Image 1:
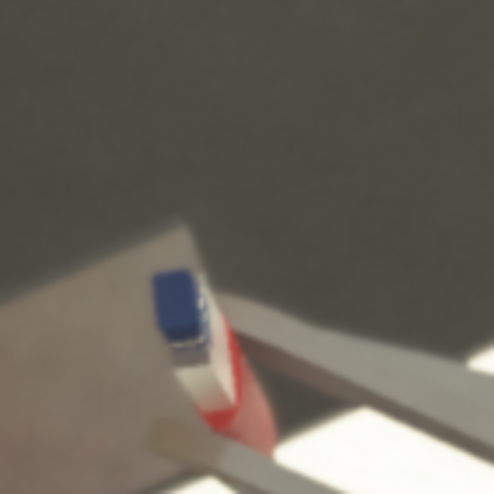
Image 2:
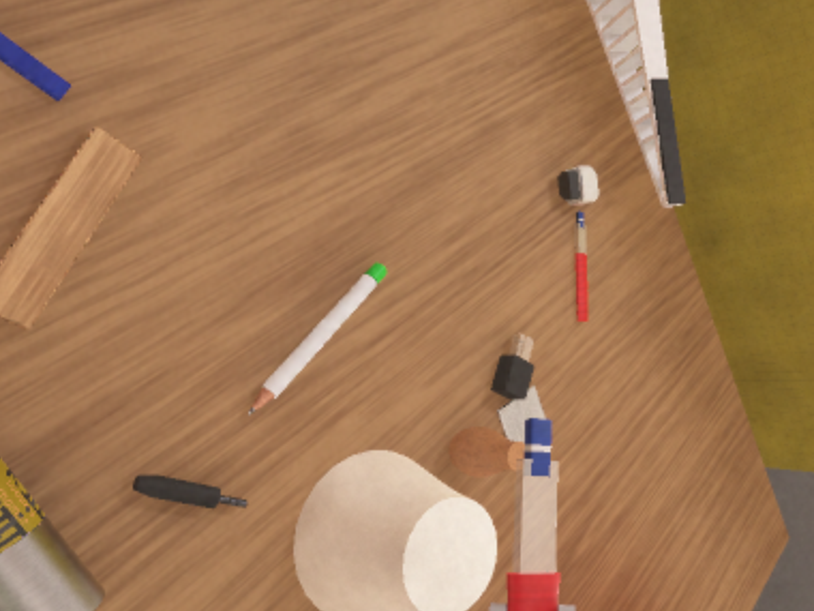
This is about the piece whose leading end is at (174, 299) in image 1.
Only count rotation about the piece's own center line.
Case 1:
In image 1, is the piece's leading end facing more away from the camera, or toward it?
Toward
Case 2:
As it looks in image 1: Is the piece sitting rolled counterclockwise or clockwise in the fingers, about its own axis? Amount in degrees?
28° counterclockwise
